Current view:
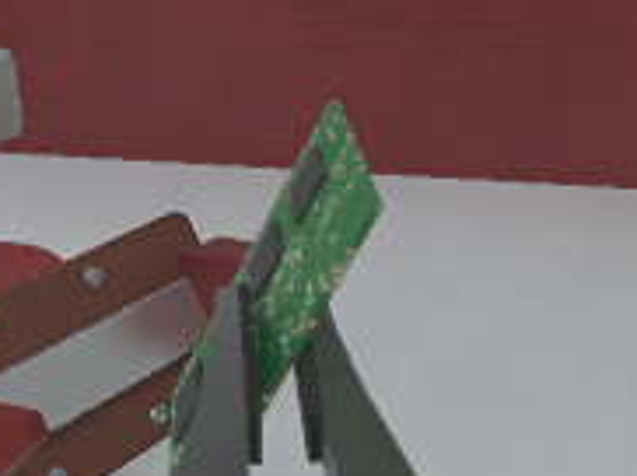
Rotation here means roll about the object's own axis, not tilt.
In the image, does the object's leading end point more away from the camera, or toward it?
Away
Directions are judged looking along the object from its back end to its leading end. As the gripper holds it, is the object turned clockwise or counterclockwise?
Clockwise
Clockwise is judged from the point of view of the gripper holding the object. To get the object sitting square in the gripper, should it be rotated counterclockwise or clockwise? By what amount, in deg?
Counterclockwise, 29°
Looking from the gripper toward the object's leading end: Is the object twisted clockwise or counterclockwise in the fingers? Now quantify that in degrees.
Clockwise, 29°
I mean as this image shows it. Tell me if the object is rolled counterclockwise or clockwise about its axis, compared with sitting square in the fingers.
Clockwise
